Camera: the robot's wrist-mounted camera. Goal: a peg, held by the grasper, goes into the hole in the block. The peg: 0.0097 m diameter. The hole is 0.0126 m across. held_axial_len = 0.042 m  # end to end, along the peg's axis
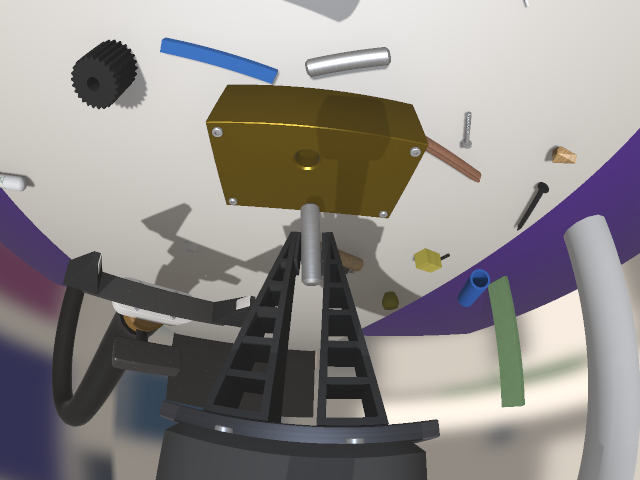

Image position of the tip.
(309, 206)

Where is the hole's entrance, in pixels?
(307, 159)

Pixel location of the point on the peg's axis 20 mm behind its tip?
(310, 241)

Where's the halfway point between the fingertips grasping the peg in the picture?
(312, 239)

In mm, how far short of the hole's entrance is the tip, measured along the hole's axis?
14.3 mm

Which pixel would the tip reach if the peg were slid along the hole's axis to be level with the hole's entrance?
(311, 186)

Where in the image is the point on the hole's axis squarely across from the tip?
(305, 180)

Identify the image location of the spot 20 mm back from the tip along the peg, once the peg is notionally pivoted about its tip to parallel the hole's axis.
(307, 239)

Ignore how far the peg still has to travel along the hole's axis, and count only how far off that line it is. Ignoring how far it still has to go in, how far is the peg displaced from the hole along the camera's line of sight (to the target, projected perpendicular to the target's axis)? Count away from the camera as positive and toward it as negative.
+19.9 mm

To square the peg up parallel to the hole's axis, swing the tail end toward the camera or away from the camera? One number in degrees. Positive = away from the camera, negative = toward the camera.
-6

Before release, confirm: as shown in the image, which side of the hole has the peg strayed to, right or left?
Right

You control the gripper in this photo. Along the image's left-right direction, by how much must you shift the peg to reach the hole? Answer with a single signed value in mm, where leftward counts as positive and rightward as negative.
+3.1 mm

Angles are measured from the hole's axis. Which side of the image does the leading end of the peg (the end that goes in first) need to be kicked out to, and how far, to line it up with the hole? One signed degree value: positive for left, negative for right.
-4°

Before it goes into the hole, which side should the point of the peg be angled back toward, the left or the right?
It should be angled back toward the right.
